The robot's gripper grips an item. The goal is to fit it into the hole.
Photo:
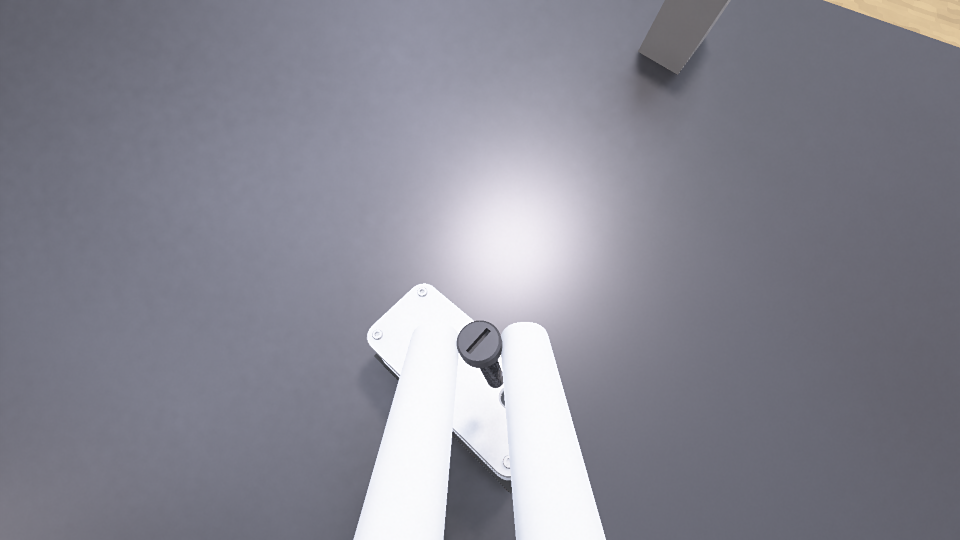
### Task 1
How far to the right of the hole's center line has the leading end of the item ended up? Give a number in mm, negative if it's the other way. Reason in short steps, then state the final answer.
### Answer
Tip at (495, 379), hole at (510, 397)
Gap along the axis ≈ 25.1 mm
Pushed straight in, it lands at (497, 396)
Its miss has a component of 12.8 px to the left
Scale that way ≈ 2.61 px/mm
Offset = 12.8 / 2.61 = 4.9 mm
=> -4.9
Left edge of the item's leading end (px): (487, 379)
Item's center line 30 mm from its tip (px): (483, 351)
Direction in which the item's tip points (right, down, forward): [0.15, 0.48, 0.86]
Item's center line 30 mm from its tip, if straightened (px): (492, 350)
